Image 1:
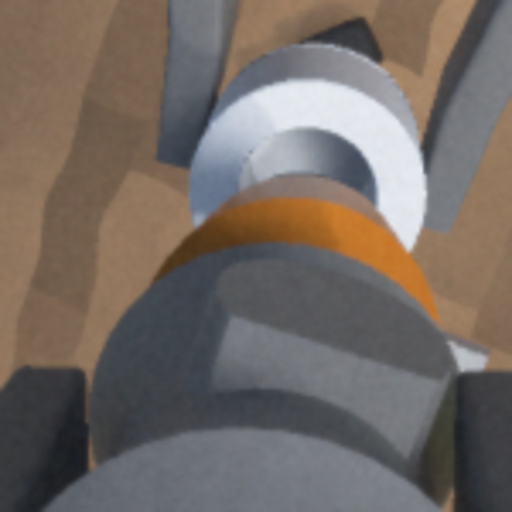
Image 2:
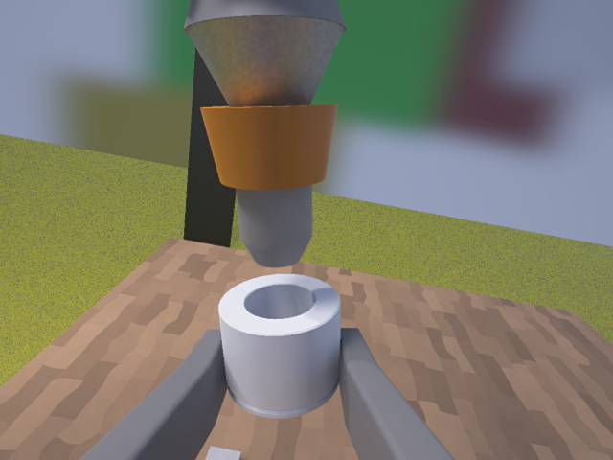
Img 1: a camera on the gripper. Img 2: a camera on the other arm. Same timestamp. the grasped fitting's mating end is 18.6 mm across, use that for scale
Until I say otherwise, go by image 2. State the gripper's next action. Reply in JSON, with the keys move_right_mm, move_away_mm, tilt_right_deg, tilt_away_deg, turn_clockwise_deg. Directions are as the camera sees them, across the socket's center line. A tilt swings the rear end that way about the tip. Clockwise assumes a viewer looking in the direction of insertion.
{"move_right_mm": 0.0, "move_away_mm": 0.0, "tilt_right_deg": 0, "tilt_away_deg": 0, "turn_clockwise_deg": 0}

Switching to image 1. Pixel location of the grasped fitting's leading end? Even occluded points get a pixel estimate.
[303, 225]

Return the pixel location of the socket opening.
[306, 196]

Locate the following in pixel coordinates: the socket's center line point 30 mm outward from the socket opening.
[296, 277]

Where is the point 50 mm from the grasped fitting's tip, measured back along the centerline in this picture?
[280, 406]

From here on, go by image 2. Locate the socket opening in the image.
[280, 299]

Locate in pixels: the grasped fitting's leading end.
[277, 258]

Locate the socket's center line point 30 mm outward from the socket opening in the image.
[274, 191]

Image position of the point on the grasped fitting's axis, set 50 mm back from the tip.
[267, 48]

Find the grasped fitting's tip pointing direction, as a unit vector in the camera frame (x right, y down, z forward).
[0.02, 0.95, 0.32]

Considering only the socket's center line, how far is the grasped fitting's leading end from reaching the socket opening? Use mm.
12.2 mm

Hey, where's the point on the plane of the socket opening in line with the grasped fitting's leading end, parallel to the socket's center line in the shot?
[280, 299]

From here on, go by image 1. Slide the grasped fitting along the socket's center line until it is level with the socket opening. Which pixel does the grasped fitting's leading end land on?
[306, 196]
